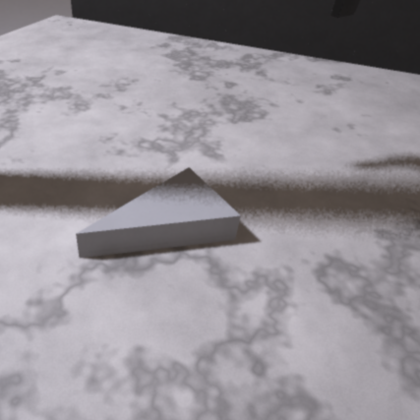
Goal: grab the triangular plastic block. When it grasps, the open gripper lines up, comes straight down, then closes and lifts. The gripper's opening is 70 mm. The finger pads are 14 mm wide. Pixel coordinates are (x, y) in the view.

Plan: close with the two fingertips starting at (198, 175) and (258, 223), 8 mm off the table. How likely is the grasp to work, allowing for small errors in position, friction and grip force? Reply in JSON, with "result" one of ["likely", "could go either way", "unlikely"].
{"result": "unlikely"}
